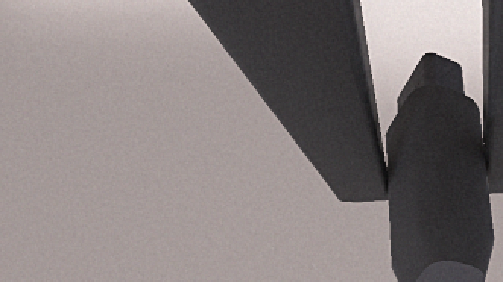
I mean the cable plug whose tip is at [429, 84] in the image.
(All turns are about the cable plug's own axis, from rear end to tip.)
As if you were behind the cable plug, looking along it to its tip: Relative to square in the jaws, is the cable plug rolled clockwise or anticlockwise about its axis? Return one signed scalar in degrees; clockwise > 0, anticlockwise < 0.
30
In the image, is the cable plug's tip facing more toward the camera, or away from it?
Away
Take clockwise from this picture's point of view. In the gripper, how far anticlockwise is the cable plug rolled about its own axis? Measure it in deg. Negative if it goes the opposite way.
-30
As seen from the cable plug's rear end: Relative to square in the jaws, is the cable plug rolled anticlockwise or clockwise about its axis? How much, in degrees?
Clockwise, 30 degrees
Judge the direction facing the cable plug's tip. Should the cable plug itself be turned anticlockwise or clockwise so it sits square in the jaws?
Clockwise
